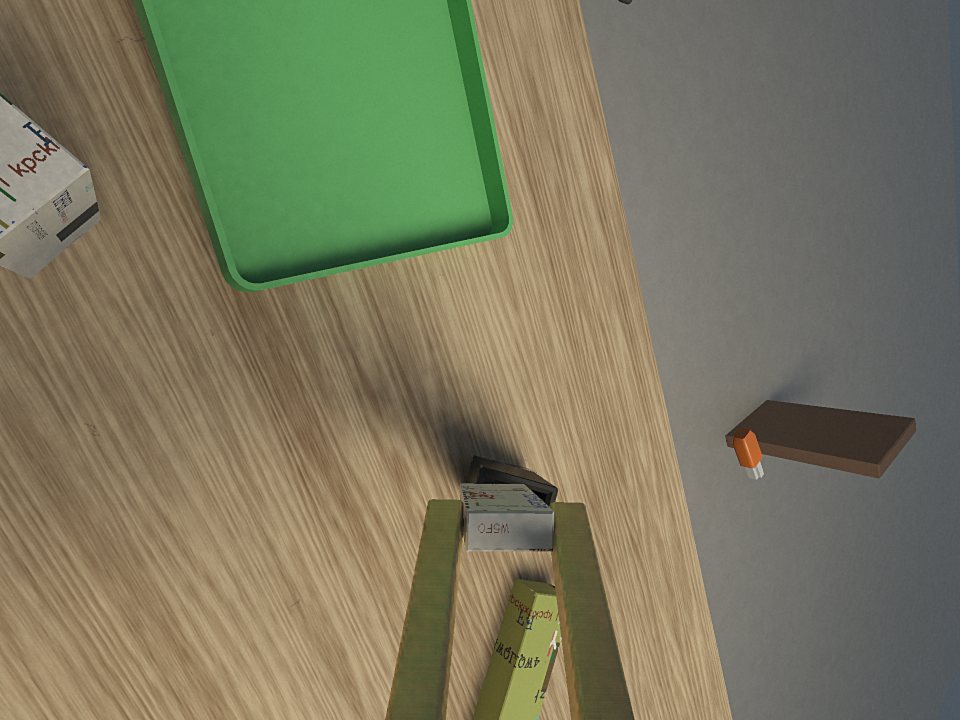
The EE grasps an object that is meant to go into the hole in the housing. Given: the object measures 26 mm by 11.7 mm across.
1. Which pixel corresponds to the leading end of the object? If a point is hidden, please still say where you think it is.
(492, 498)
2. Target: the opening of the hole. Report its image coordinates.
(513, 500)
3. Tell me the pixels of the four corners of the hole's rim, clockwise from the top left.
(487, 477), (547, 494), (540, 523), (479, 507)
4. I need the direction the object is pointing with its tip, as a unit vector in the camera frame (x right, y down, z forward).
[-0.08, 0.09, 0.99]
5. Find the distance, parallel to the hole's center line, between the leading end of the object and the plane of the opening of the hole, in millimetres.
Unclear when looking along the axis: probably 0 to 11 mm. A look from the side would help.
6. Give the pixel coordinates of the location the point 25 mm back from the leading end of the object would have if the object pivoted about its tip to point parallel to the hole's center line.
(498, 509)
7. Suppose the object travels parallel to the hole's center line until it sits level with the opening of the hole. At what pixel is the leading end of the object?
(490, 495)
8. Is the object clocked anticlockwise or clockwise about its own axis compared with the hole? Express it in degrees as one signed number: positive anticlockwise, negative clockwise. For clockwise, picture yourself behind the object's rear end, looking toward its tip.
+15
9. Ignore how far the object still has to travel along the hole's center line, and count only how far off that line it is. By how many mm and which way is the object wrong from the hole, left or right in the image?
10 mm left
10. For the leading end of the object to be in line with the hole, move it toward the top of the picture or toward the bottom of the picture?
Down
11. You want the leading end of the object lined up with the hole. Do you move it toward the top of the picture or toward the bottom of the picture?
Down
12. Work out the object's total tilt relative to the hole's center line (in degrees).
0
